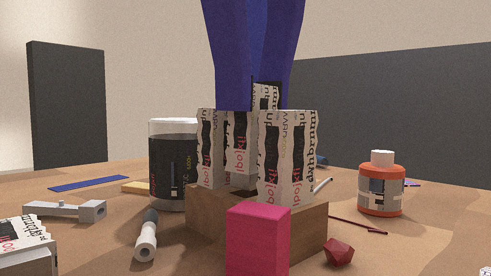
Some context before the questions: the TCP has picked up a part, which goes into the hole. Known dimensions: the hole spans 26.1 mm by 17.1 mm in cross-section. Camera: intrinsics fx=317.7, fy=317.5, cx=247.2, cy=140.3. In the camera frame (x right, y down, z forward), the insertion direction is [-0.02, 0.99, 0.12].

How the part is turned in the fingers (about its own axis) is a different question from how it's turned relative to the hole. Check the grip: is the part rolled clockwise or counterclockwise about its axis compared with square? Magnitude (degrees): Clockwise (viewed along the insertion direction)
0°

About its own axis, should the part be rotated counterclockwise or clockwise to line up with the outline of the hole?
Clockwise

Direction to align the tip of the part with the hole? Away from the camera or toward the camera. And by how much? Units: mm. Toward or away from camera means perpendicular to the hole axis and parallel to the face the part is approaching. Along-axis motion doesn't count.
Unclear from this view: somewhere between 9.0 mm toward and 2.0 mm away. I'd look again from closer, or from another side.
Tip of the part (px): (250, 185)
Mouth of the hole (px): (250, 191)
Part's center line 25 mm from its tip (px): (251, 149)
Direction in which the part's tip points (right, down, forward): [-0.03, 0.99, 0.10]
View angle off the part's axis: 76°
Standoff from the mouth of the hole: 4.3 mm
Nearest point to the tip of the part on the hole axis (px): (250, 185)
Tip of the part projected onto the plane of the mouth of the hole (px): (250, 191)
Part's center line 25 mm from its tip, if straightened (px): (251, 149)
